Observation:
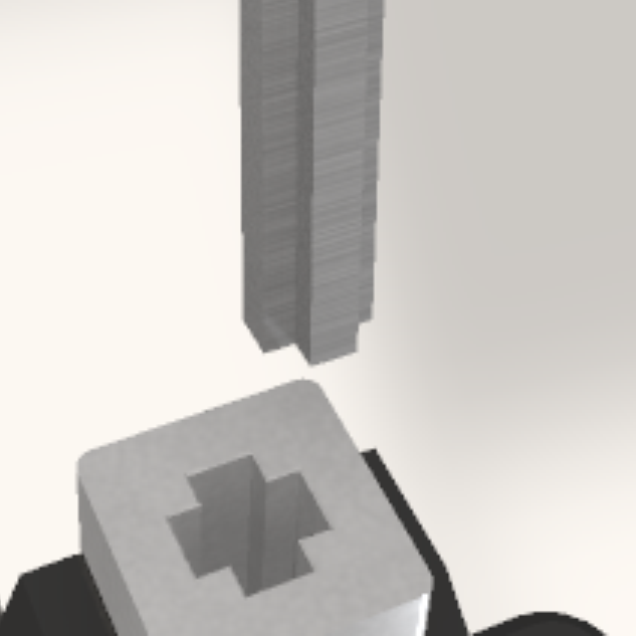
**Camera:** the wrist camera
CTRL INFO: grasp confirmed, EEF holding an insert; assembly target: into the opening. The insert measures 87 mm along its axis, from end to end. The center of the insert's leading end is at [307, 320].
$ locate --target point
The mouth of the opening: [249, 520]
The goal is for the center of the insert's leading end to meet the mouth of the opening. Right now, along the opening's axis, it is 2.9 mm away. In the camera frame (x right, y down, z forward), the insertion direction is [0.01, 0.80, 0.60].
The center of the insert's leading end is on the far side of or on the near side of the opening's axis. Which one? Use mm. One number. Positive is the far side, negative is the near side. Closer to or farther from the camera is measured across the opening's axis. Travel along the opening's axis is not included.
15.6
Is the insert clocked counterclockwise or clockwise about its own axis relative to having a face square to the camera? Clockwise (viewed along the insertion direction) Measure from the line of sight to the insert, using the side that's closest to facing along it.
counterclockwise
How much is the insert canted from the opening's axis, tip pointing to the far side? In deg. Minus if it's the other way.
-6
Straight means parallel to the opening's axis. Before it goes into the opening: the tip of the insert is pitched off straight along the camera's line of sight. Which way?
Toward the lens
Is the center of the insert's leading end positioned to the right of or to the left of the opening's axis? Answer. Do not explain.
right
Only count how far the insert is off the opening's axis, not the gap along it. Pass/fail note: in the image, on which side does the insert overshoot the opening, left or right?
Right
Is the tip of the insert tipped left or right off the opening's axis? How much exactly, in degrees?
2° right
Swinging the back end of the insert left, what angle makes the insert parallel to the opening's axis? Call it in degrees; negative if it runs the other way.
-2
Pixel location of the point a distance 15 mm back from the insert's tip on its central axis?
[309, 161]
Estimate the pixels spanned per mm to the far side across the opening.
12.6
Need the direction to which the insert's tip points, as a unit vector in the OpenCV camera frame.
[0.03, 0.86, 0.51]
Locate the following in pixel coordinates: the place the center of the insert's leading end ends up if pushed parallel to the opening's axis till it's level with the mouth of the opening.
[305, 345]
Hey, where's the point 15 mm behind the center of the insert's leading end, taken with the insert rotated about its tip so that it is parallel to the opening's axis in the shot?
[317, 177]
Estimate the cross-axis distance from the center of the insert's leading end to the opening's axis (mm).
15.9
